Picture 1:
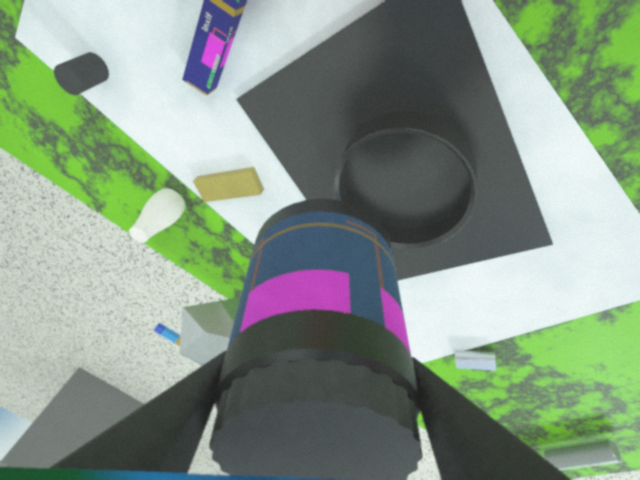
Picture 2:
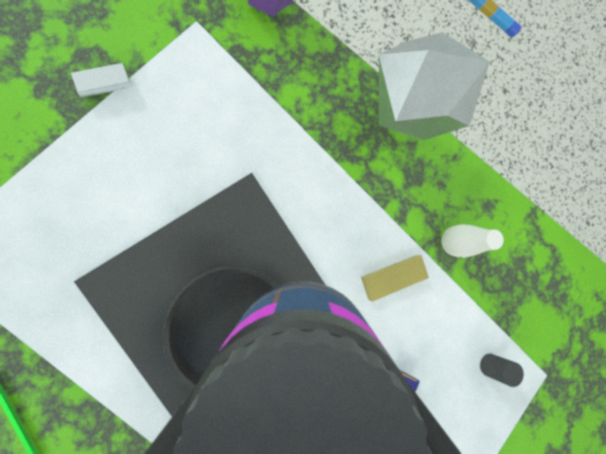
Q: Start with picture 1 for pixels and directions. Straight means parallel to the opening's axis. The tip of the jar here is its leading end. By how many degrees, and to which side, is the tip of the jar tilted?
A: 14° to the left
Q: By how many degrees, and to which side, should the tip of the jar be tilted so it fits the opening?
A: 14° to the right
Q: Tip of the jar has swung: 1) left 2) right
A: 1
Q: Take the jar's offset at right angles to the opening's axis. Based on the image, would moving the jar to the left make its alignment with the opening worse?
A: Yes
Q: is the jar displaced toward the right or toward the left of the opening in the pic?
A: toward the left
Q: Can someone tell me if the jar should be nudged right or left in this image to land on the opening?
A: It should be nudged right.
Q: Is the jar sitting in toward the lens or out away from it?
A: out
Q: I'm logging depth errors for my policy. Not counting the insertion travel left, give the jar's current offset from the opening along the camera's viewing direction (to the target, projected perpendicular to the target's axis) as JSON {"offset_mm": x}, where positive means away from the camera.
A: {"offset_mm": 7.4}
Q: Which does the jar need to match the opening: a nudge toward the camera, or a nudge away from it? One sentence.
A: It needs a nudge toward the camera.
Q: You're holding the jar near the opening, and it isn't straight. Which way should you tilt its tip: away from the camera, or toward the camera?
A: toward
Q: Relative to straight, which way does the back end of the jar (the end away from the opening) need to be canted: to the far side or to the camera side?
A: Far side
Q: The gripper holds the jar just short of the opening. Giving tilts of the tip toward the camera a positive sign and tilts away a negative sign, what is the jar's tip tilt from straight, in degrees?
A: -6°
